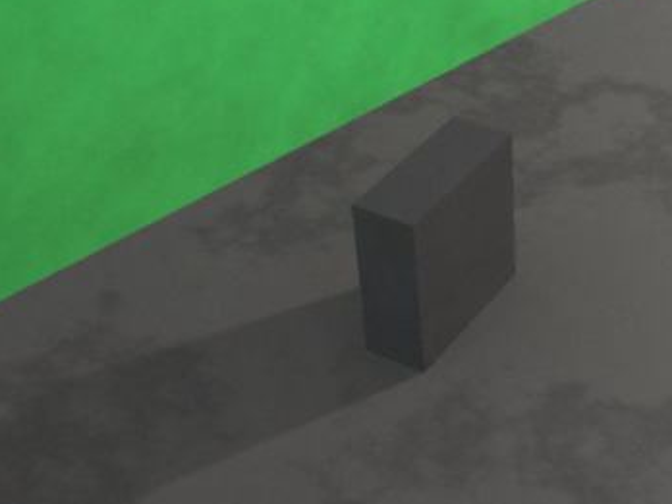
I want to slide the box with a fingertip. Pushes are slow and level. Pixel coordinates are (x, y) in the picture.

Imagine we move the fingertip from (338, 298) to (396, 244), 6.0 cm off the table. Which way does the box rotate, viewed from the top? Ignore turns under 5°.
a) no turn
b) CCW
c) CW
a
